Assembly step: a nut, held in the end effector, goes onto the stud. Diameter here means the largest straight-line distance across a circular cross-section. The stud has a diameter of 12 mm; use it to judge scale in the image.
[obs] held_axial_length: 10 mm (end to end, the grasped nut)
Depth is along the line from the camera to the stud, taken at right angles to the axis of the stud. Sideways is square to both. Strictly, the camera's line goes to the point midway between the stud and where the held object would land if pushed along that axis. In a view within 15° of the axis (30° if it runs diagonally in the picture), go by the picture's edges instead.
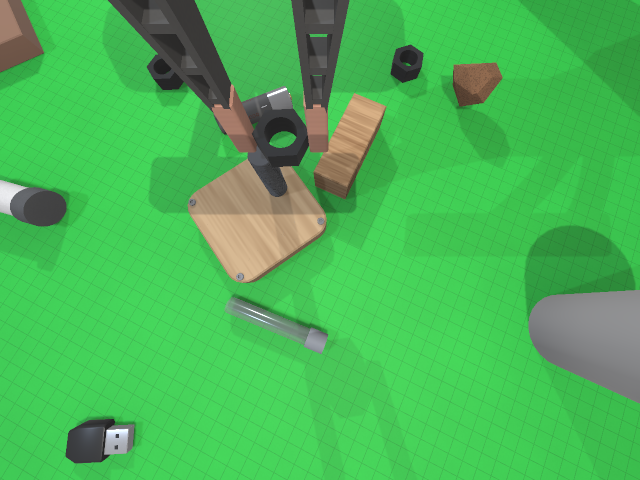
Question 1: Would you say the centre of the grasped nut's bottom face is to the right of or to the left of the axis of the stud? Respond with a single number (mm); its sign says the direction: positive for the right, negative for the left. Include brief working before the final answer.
Lower end at (284, 145), stud at (260, 154)
Gap along the axis ≈ 6.7 mm
Pushed straight on, it lands at (286, 153)
Its miss has a component of 25.1 px to the right
Scale that way ≈ 2.23 px/mm
Offset = 25.1 / 2.23 = 11.3 mm
Final answer: 11.3
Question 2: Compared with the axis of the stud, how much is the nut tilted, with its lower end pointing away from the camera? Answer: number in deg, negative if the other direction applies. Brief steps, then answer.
If it were straight, the nut would be seen about 31° from end-on
It's seen about 28° from end-on
Its top leans 31 - 28 = 3° nearer to the camera, so its lower end points further from the camera
Final answer: 3
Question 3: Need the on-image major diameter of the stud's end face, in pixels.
26 px
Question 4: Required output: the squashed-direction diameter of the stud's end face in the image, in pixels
23 px
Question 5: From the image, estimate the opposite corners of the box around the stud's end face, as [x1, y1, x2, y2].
[247, 142, 272, 166]
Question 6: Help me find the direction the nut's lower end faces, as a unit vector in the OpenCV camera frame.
[-0.04, 0.14, 0.99]
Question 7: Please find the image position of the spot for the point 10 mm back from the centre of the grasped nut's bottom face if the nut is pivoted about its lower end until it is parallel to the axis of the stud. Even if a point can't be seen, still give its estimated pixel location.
(279, 131)
